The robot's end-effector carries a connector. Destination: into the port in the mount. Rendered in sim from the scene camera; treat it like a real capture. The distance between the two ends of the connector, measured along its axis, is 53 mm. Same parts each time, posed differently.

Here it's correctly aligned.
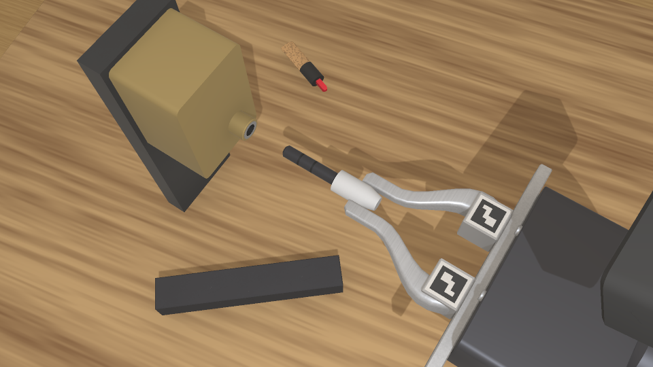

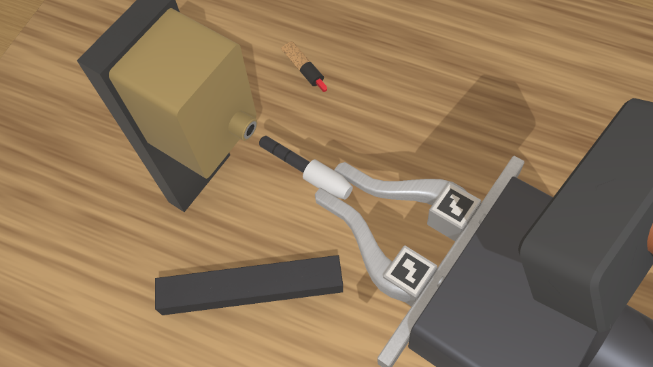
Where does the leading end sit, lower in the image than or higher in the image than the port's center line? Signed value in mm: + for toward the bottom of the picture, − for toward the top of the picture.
1
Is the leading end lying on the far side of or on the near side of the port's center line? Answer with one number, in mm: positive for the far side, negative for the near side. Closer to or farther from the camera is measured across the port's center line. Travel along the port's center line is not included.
4
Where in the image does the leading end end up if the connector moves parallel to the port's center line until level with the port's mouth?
[251, 134]
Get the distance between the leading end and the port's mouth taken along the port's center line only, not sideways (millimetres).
6

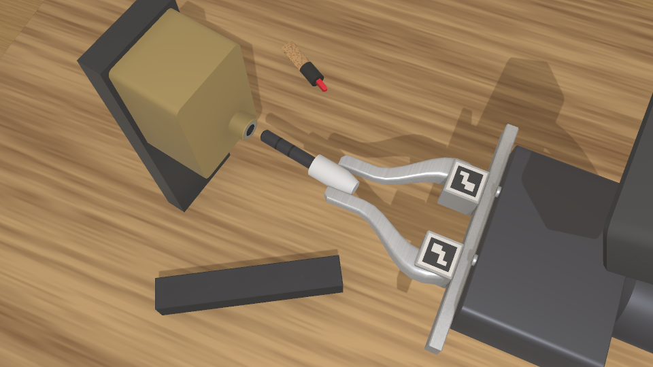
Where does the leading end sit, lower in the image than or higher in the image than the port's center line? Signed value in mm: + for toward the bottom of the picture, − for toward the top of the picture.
-1
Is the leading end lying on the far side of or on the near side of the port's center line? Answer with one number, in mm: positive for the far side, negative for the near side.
-5
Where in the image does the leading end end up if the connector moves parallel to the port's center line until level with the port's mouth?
[248, 125]
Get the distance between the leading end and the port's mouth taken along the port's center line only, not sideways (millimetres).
9

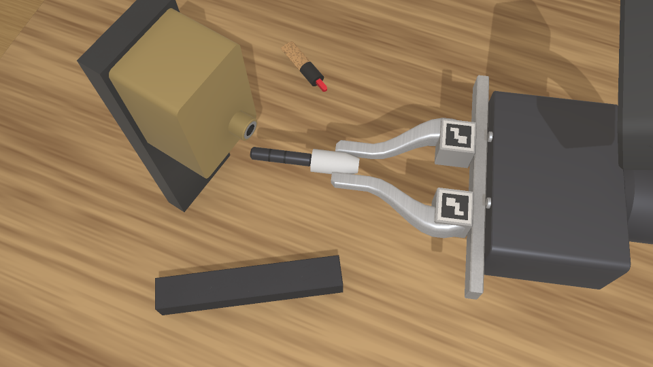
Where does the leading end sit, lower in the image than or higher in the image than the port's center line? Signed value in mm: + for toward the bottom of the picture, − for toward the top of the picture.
10
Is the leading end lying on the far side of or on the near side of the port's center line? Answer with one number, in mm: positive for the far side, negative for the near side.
-3
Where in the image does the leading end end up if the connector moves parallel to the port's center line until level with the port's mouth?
[238, 145]
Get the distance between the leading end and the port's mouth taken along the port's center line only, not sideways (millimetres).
8
